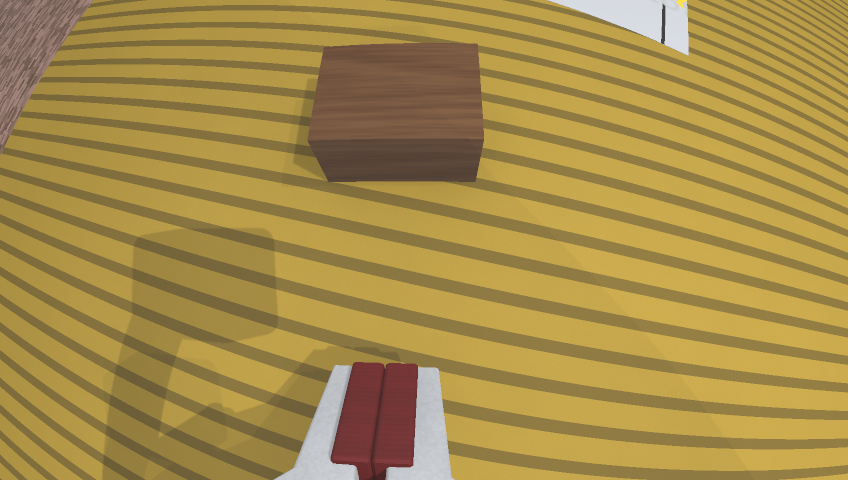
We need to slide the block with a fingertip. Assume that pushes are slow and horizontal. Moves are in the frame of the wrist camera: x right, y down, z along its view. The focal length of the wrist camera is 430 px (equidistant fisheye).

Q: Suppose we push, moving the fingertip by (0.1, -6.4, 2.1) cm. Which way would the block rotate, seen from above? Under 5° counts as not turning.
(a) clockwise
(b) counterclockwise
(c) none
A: c

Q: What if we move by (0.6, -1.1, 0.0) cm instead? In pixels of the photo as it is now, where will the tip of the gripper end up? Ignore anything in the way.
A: (415, 341)
